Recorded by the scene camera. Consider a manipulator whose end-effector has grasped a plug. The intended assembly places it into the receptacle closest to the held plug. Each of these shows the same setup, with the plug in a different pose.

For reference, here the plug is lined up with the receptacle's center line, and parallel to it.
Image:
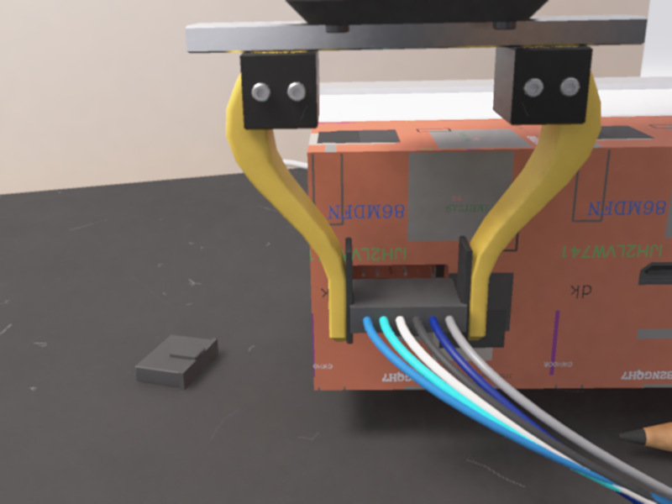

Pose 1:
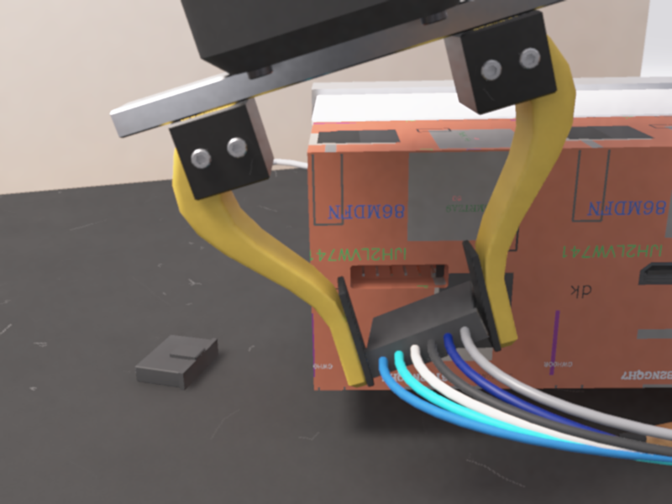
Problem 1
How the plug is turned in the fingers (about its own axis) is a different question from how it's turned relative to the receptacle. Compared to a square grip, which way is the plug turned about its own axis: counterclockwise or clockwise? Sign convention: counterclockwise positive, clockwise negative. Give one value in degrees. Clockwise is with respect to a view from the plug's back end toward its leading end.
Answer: +10
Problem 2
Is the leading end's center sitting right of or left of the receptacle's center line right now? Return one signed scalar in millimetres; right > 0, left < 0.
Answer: +4.9
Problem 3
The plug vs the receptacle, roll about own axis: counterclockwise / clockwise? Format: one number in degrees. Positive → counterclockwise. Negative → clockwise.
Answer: +25
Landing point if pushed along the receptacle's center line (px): (416, 276)
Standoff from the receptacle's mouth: 24.1 mm

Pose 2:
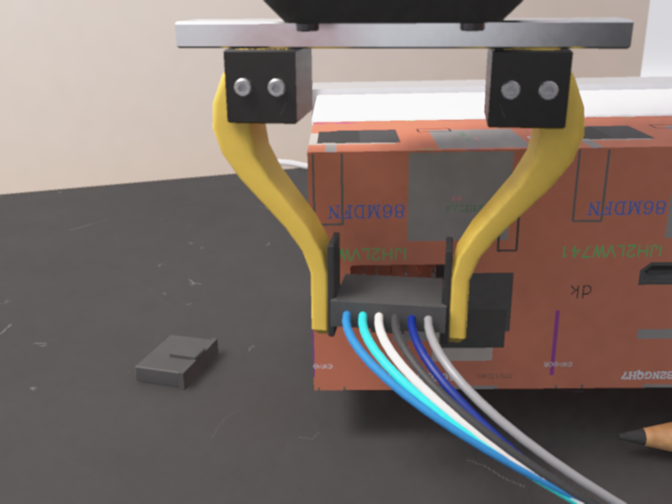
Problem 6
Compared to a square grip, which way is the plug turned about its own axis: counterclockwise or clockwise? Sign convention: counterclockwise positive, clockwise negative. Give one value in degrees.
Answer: 0
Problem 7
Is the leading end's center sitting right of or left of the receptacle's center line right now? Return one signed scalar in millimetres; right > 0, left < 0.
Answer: -2.2
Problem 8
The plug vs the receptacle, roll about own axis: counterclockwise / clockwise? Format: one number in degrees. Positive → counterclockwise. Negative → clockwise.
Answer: -1
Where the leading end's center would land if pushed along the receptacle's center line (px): (391, 276)
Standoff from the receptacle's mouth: 8.2 mm

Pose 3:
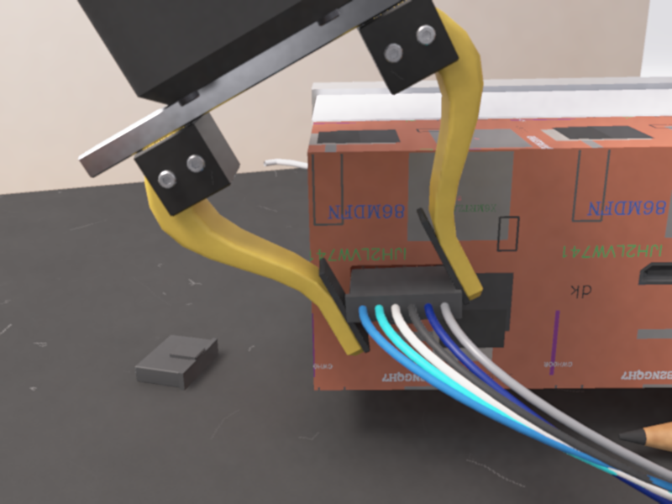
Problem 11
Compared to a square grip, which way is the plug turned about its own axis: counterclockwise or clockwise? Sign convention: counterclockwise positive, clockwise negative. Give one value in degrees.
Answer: -25
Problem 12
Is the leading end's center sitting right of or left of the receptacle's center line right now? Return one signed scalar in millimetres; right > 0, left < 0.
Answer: +0.6
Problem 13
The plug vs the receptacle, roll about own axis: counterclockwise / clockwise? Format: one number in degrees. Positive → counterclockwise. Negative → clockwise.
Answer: +3
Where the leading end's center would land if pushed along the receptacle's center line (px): (399, 268)
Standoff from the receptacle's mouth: 7.6 mm
